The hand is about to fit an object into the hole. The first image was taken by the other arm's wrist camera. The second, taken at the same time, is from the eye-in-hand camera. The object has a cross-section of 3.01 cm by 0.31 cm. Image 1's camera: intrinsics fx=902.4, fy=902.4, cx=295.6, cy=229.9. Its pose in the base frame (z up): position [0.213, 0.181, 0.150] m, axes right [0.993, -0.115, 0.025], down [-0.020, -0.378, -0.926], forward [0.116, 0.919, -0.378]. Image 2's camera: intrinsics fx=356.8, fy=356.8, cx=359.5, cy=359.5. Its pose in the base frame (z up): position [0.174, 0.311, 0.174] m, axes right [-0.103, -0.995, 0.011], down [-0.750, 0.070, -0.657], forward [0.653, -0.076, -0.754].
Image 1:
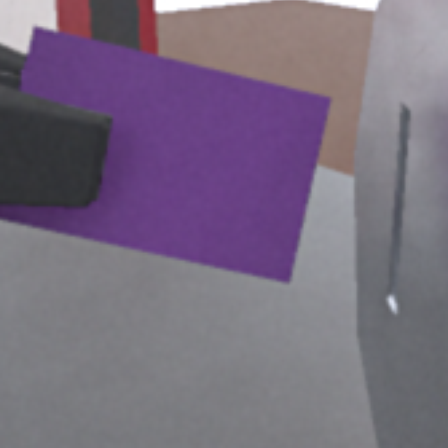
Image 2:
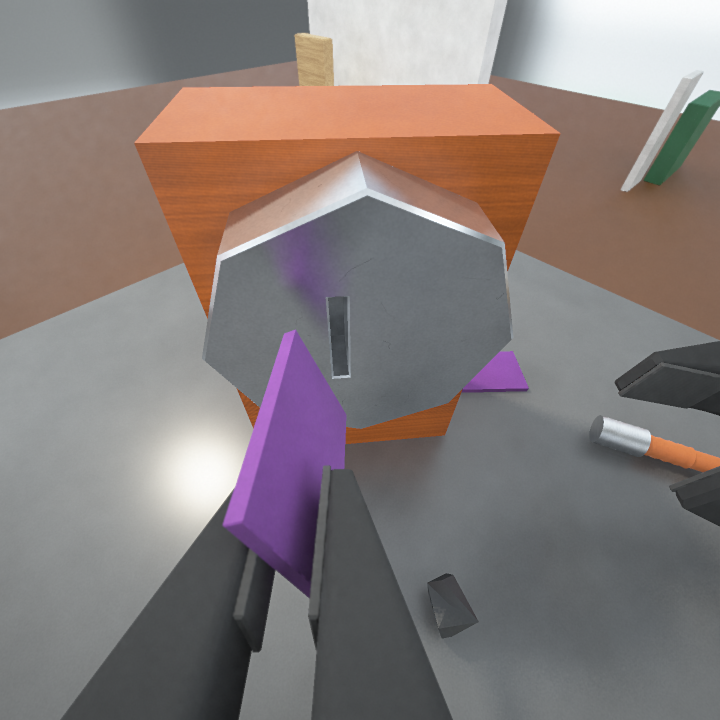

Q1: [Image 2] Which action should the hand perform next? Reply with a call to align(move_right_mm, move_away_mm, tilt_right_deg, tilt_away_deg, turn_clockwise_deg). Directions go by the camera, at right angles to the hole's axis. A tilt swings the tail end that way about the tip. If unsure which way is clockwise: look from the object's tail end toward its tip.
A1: align(6.4, 1.0, 6, 13, 22)
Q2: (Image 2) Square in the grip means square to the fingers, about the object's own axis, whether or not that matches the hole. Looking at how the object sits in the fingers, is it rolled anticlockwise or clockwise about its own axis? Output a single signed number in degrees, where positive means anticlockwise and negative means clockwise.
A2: 22
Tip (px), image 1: [309, 191]
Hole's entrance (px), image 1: [398, 210]
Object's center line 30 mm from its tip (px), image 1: [123, 147]
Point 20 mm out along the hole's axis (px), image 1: [269, 212]
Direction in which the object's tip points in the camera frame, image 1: [0.97, 0.22, 0.10]
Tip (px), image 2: [318, 377]
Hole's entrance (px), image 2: [339, 342]
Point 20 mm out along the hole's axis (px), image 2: [345, 400]
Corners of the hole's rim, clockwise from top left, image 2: [328, 298], [347, 297], [348, 376], [333, 377]
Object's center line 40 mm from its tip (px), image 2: [295, 527]
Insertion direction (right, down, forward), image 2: [-0.10, -0.75, 0.65]
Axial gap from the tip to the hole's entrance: 13 mm
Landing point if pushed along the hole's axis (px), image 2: [316, 341]
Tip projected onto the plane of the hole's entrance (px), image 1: [389, 189]
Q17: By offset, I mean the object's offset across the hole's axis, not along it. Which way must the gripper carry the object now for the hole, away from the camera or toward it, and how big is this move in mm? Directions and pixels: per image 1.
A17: Toward the camera, 6 mm.
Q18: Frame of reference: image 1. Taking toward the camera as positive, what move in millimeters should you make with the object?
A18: 6 mm
